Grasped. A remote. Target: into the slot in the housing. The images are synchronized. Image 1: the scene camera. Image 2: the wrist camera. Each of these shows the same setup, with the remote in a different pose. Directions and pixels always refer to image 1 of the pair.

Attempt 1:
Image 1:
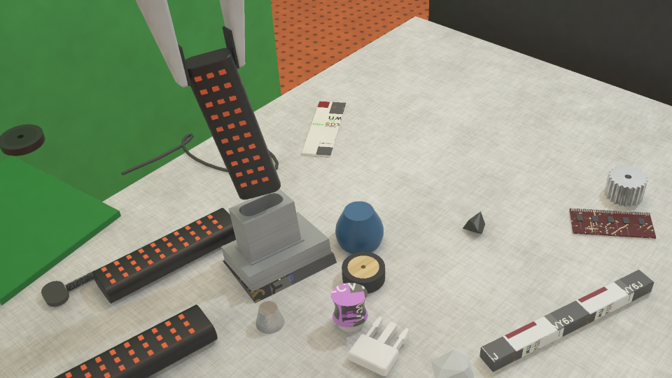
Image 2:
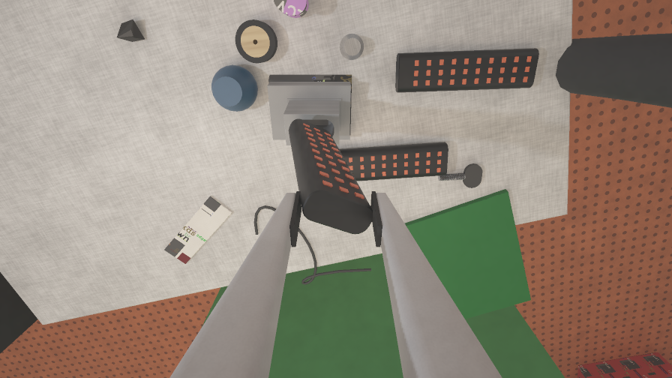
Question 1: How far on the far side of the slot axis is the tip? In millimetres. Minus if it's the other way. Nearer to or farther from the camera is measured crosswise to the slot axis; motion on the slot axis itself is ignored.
-2.6
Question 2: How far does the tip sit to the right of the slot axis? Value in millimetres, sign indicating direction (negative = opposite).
1.6
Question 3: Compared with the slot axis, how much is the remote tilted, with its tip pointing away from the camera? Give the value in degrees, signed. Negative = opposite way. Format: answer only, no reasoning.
8
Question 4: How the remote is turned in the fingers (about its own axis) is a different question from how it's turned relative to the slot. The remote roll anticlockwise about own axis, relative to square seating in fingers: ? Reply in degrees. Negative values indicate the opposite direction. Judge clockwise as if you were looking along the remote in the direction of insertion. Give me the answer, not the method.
-26
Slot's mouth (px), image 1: (261, 204)
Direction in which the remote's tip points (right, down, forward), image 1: [0.23, 0.72, 0.66]

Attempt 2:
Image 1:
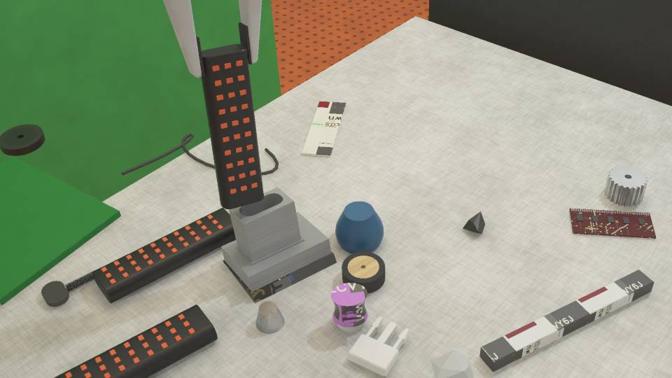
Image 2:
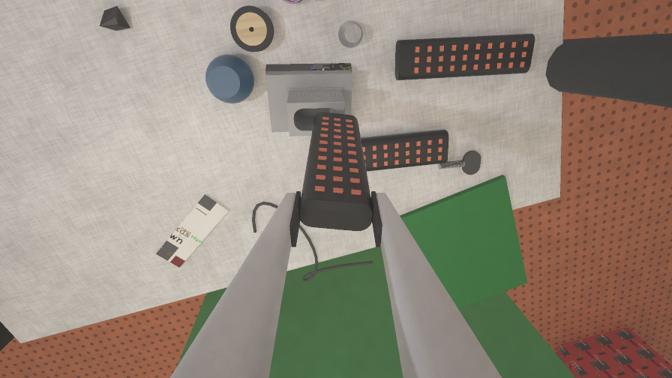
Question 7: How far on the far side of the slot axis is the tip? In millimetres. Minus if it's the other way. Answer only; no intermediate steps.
-5.8
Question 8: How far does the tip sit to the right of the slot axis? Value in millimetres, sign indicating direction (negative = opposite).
-15.0
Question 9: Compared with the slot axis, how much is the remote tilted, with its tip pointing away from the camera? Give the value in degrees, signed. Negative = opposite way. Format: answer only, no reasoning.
-1
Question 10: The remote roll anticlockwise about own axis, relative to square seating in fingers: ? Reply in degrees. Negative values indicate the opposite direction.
-6
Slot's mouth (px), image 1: (261, 204)
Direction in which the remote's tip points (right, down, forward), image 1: [0.05, 0.86, 0.51]

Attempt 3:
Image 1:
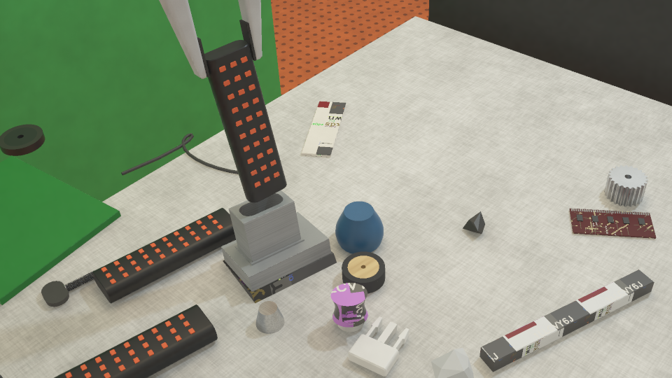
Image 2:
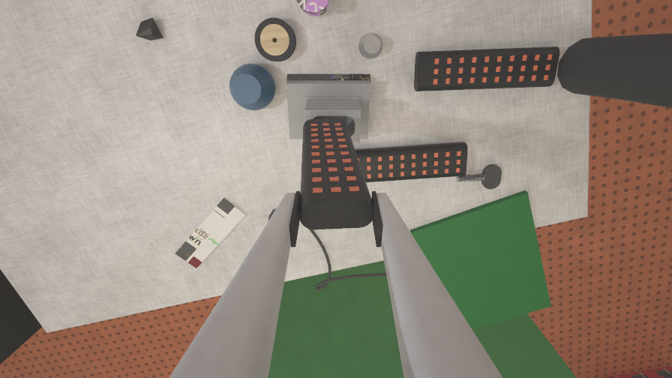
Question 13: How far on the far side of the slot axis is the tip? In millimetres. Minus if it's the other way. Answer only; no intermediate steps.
0.2
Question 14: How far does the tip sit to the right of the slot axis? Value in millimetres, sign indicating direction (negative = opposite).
7.0
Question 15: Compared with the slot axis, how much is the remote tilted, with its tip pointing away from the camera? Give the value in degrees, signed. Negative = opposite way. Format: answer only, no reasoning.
2
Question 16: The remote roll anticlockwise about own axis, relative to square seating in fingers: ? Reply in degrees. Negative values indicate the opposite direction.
0
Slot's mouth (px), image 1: (261, 204)
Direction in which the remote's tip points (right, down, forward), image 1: [0.18, 0.80, 0.57]

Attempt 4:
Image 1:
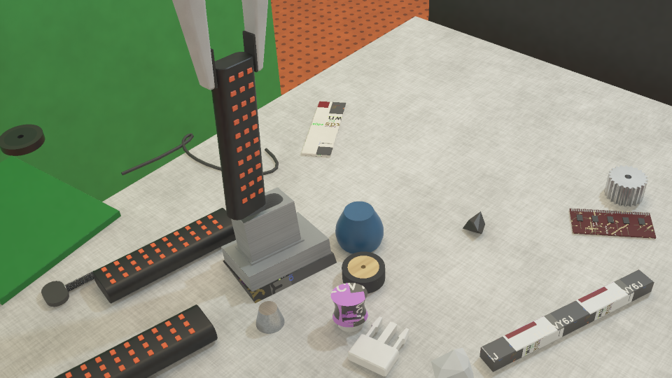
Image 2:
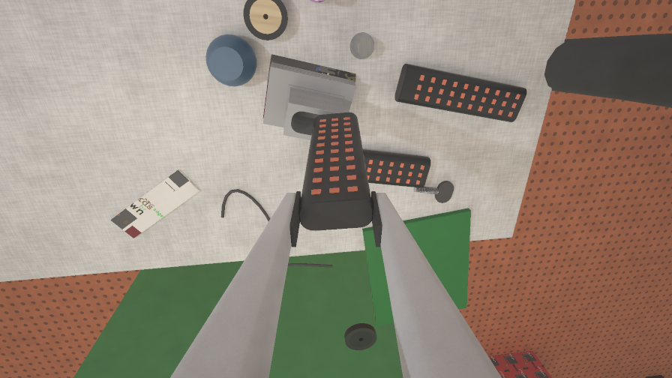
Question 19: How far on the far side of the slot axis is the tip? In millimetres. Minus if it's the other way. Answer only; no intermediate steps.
-13.8
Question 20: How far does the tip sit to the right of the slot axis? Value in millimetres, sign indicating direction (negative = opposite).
-13.1
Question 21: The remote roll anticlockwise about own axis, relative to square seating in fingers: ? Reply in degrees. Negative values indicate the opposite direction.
5
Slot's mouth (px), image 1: (261, 204)
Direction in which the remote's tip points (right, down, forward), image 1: [0.02, 0.85, 0.53]

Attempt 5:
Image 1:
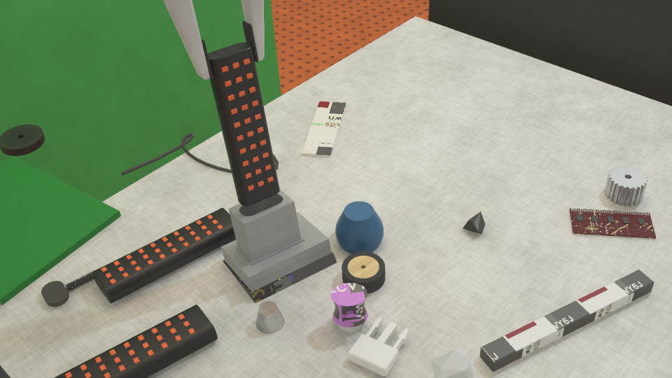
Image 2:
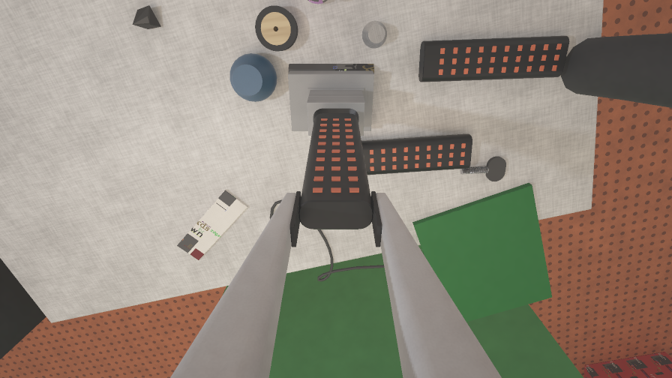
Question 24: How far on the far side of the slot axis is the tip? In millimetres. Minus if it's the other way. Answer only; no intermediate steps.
0.0
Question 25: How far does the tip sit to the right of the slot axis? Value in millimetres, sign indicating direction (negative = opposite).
0.0
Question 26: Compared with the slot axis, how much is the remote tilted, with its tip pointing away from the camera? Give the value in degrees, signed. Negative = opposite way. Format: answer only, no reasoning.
0
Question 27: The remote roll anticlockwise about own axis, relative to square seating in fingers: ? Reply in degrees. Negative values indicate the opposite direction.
0
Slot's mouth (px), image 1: (261, 204)
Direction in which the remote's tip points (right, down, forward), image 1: [0.12, 0.83, 0.54]

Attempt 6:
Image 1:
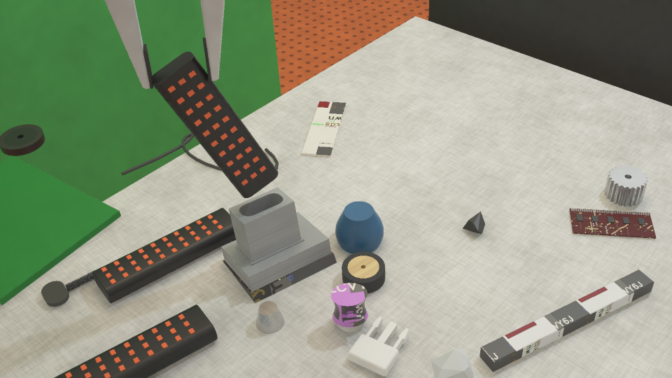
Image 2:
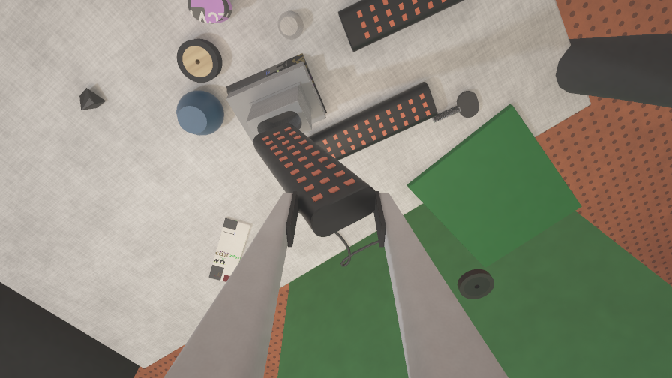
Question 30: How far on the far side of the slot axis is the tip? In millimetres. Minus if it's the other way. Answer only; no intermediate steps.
1.2
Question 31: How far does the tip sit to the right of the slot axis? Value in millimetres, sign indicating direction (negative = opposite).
2.7
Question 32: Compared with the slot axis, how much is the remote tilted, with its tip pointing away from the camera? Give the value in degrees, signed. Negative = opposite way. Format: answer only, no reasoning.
9
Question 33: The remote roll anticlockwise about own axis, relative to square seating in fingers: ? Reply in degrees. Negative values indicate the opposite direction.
16
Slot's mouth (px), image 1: (261, 204)
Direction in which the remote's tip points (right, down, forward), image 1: [0.42, 0.63, 0.66]
